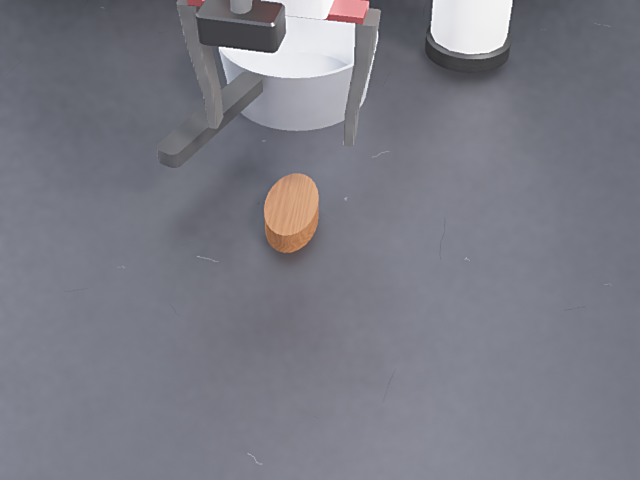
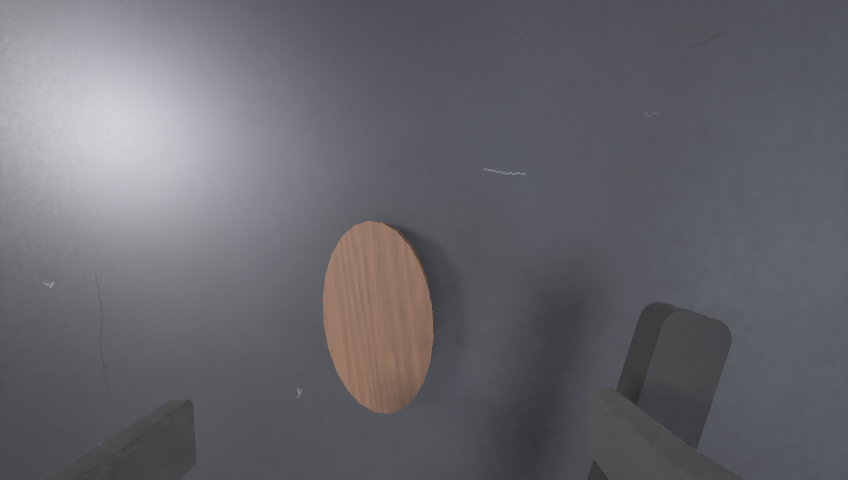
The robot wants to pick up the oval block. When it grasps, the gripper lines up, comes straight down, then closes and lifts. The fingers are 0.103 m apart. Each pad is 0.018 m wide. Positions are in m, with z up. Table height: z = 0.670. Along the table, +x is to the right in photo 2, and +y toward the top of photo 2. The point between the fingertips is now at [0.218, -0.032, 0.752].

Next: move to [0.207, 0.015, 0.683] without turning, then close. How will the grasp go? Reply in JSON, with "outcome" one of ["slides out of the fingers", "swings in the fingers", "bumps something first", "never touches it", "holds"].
{"outcome": "holds"}

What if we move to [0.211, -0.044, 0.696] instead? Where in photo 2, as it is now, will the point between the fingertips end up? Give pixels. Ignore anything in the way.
[384, 389]

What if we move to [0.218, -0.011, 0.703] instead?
[401, 309]

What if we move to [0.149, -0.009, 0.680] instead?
[243, 295]
